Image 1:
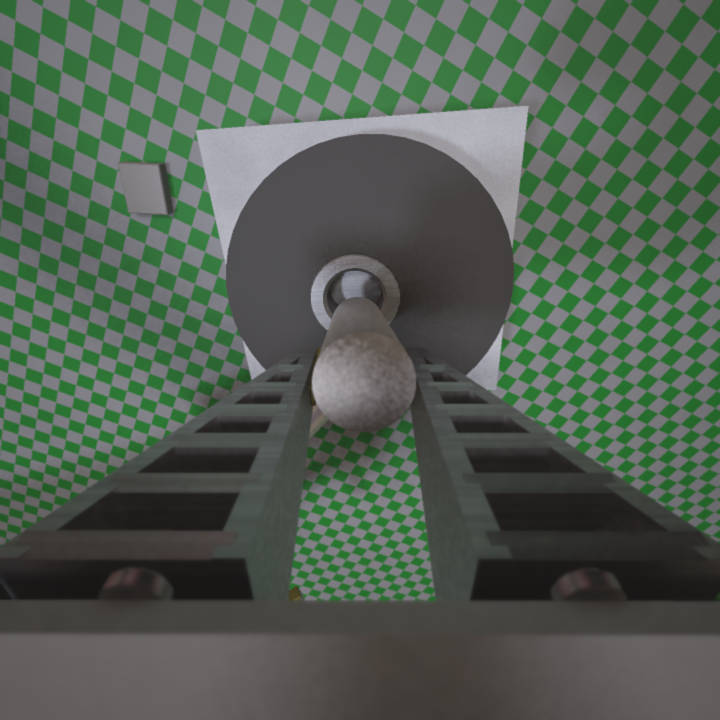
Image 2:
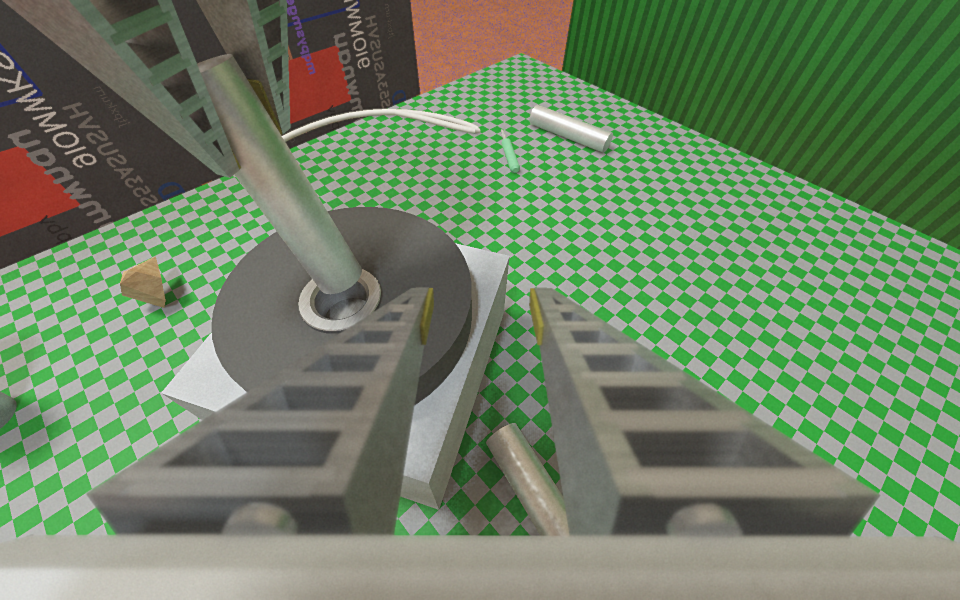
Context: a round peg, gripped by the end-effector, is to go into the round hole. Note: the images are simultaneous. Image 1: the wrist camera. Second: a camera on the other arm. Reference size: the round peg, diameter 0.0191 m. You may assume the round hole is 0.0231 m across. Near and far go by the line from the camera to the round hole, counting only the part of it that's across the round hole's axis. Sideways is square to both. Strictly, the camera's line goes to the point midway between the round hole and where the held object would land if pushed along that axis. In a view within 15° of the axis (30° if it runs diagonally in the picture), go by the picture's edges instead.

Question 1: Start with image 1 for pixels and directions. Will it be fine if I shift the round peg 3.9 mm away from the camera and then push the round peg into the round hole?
Not yet. That move goes the wrong way. Swing the round peg's back end 16° away from the camera, pivoting on its tip. Shift the round peg 3.9 mm towards the camera. Then slide it straight in.
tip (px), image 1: (357, 322)
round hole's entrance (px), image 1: (355, 299)
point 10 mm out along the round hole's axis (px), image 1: (354, 309)
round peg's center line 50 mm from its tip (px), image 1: (360, 348)
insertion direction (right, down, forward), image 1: [0.00, -0.48, 0.88]
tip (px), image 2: (340, 277)
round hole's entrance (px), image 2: (339, 296)
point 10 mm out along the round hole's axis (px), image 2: (333, 282)
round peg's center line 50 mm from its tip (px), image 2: (269, 171)
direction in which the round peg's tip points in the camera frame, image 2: [0.23, 0.67, 0.70]
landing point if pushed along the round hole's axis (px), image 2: (348, 296)
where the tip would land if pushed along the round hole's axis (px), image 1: (357, 309)
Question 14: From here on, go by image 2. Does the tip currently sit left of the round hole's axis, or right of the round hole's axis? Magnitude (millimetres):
right, 3.4 mm
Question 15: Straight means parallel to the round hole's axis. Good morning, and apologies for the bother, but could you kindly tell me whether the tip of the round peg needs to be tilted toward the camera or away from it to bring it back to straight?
Away
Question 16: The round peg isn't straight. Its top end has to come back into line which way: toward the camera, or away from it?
toward
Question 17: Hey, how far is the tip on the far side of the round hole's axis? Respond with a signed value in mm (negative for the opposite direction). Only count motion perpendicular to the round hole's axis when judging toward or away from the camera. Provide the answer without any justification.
-2.2
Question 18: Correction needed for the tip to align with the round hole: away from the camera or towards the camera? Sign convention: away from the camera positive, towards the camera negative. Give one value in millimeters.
+2.2
